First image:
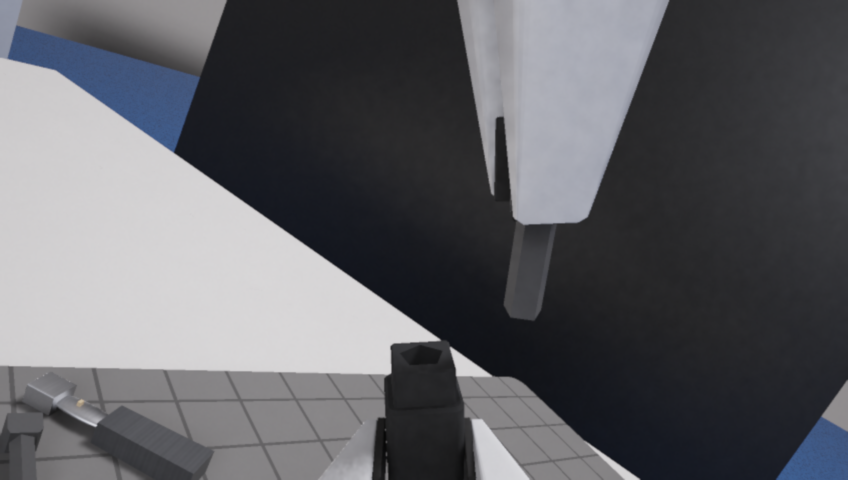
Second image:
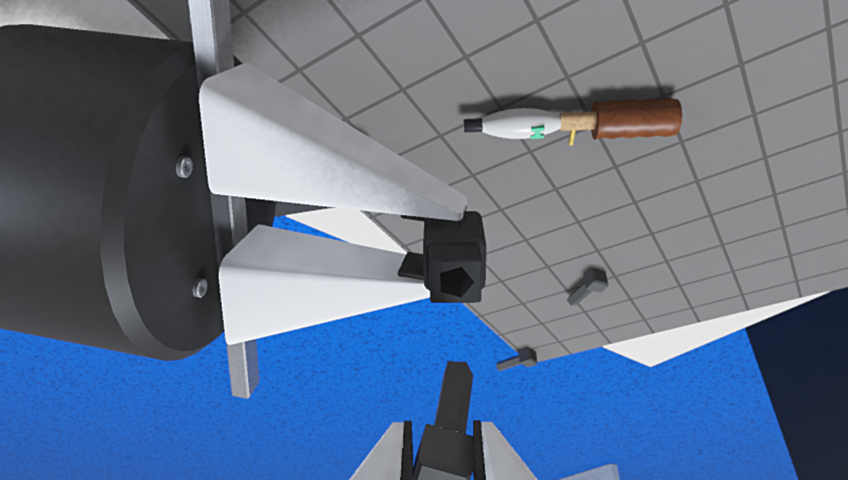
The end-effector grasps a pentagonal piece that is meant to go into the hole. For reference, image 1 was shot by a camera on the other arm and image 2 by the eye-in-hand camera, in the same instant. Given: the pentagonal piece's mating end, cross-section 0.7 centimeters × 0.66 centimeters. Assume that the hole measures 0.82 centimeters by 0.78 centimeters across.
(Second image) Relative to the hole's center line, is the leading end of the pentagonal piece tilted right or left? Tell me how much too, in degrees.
Right, 8.6 deg

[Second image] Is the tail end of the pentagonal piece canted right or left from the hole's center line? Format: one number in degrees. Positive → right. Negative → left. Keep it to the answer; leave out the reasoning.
-8.6
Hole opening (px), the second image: [455, 282]
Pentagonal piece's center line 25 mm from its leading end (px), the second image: [443, 461]
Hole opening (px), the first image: [421, 355]

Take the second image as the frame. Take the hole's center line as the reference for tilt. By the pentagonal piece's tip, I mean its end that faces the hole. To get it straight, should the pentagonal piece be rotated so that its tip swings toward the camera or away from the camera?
Away from the camera
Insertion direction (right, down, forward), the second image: [0.02, -0.45, 0.89]
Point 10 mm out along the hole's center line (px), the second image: [456, 306]
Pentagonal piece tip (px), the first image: [522, 310]
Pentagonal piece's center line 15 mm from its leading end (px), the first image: [534, 237]
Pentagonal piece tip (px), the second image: [458, 371]

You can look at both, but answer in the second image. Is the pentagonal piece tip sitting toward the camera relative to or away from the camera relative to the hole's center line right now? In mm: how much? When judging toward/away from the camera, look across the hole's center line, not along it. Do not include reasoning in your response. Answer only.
Away, 19.0 mm
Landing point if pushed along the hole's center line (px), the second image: [457, 349]
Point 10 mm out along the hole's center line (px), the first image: [420, 306]
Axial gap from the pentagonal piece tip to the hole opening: 7.9 mm
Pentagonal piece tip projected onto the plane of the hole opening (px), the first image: [520, 348]

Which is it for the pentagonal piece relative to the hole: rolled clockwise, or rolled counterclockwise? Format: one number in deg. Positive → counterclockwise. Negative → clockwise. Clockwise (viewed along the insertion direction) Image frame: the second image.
-13.3

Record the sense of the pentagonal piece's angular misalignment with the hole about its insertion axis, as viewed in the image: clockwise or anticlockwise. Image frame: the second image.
clockwise

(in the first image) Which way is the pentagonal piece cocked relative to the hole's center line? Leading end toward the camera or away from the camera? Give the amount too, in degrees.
Away, 7.6 deg

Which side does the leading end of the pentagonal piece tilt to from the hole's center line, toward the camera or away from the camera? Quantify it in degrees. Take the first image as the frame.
Away, 7.6 deg
